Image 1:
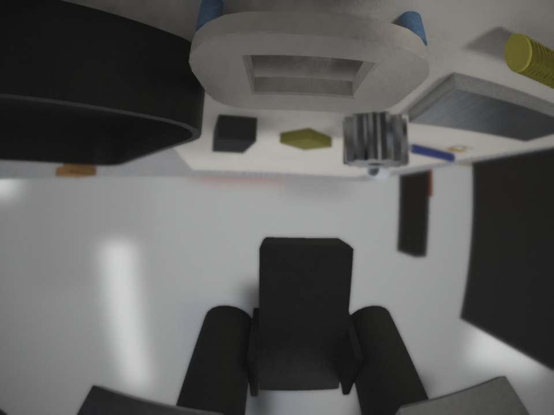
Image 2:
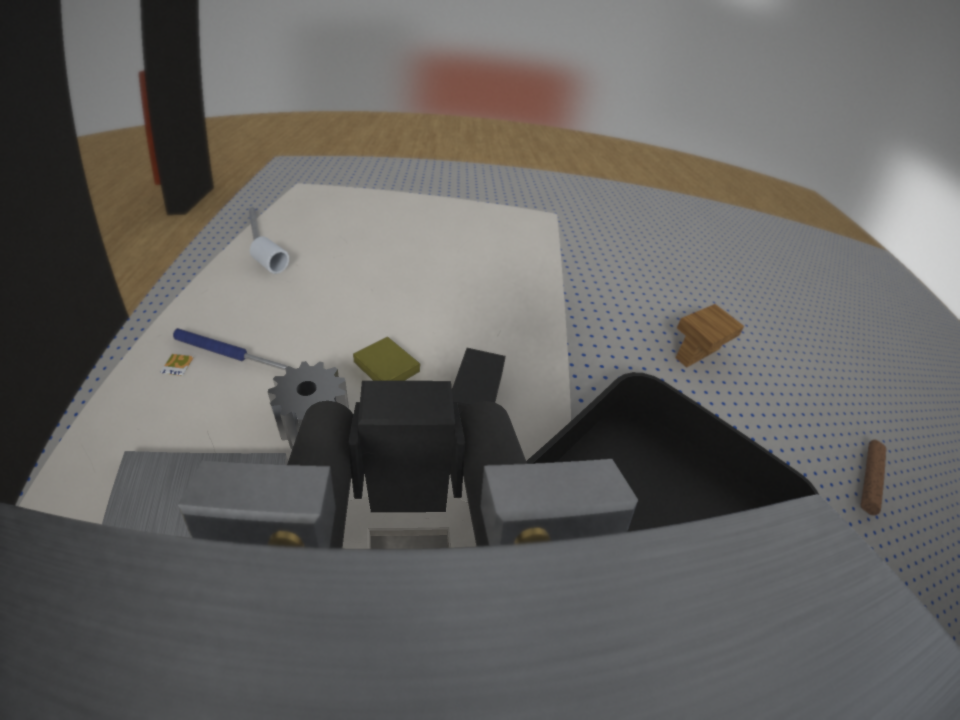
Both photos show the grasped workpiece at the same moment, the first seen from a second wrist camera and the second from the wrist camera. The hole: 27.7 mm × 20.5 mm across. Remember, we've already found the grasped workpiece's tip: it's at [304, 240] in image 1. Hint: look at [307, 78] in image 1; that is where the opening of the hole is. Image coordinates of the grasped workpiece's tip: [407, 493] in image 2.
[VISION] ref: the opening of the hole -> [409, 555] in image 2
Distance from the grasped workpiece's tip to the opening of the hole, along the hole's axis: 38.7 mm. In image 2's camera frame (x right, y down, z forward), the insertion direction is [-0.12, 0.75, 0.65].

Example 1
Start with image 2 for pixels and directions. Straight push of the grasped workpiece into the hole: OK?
Yes. It's lined up and straight, so slide it straight in.

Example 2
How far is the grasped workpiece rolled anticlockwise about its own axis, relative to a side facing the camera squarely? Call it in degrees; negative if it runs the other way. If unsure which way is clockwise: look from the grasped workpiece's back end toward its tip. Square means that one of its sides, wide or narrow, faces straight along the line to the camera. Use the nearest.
0

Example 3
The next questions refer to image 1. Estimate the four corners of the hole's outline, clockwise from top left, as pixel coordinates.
[245, 56], [376, 64], [352, 97], [254, 93]

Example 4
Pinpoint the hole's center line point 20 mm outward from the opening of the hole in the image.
[307, 159]

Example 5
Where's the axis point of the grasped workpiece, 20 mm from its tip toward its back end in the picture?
[301, 319]

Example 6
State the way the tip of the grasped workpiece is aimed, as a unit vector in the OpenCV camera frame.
[0.02, -1.00, 0.00]

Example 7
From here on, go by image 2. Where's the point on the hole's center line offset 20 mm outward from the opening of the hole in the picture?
[408, 529]

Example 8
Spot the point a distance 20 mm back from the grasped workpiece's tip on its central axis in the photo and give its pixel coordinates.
[406, 451]

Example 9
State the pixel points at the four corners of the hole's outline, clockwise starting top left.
[369, 529], [447, 528], [452, 581], [368, 583]

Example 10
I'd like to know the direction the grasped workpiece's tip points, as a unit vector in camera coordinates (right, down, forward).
[-0.12, 0.75, 0.65]

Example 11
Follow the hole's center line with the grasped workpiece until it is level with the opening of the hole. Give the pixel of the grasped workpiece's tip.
[409, 550]

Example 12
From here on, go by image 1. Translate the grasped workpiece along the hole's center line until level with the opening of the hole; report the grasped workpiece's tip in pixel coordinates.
[306, 81]

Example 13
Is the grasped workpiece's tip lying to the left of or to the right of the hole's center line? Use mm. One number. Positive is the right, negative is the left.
-0.3
